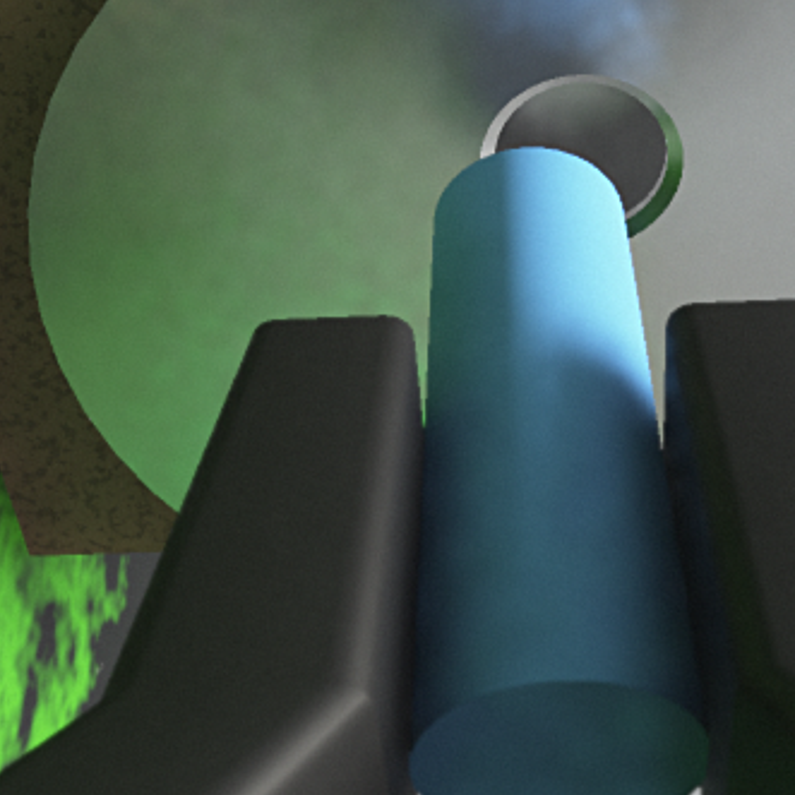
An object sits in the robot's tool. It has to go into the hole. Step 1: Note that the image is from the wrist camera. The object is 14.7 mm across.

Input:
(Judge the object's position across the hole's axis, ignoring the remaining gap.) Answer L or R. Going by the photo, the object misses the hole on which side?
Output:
L

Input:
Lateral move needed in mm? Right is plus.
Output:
5 mm

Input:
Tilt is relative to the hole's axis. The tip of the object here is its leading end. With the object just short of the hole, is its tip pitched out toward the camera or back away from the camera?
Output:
Out toward the camera

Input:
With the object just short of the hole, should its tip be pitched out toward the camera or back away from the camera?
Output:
Back away from the camera

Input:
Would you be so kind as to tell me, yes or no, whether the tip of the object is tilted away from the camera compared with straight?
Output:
No

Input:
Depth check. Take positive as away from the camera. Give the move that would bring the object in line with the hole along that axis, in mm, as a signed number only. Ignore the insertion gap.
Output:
+2

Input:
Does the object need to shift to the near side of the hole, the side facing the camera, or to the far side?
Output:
far

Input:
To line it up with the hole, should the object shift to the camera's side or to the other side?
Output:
the other side
